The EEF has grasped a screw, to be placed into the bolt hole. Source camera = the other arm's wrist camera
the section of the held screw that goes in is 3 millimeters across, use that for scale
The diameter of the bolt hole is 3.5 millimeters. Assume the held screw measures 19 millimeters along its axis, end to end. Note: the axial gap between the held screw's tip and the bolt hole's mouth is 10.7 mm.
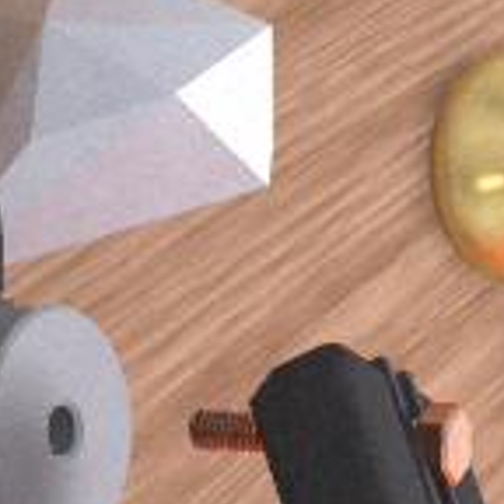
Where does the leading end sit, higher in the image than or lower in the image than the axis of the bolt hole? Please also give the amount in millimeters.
0 mm
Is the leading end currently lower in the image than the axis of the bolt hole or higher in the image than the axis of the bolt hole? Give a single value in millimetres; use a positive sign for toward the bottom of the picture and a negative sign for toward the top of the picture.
0
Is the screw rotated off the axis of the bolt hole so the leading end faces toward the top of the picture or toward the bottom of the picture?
up
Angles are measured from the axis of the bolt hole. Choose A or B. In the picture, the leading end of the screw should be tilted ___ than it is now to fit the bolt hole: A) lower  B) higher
A
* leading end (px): (199, 427)
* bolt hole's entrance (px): (66, 430)
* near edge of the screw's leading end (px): (187, 427)
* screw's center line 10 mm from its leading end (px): (332, 437)
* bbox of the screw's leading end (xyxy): [187, 405, 210, 449]
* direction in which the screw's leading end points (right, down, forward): [-0.92, -0.06, 0.38]
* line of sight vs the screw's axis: 60 degrees
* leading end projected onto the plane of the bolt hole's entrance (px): (65, 427)
